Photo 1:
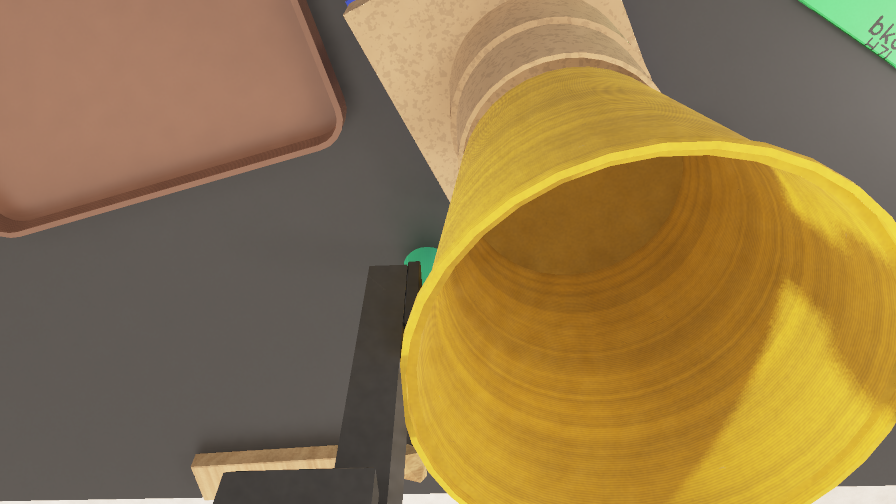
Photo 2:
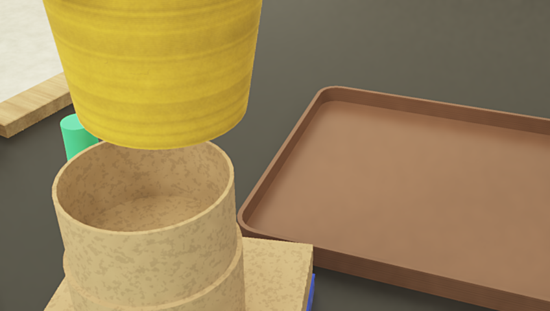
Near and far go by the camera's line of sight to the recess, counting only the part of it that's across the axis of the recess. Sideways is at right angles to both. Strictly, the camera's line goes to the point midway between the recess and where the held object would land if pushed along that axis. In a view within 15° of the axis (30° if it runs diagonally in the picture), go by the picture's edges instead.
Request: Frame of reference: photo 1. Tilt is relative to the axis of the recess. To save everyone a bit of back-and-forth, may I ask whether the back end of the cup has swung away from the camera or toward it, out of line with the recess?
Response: Toward

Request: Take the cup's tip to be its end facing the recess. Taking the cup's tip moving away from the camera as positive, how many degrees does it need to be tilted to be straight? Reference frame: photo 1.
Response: -3°

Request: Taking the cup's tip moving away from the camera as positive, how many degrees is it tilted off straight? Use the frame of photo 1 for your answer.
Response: 3°

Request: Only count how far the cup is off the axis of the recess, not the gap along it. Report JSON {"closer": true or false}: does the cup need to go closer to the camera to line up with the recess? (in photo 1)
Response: {"closer": false}
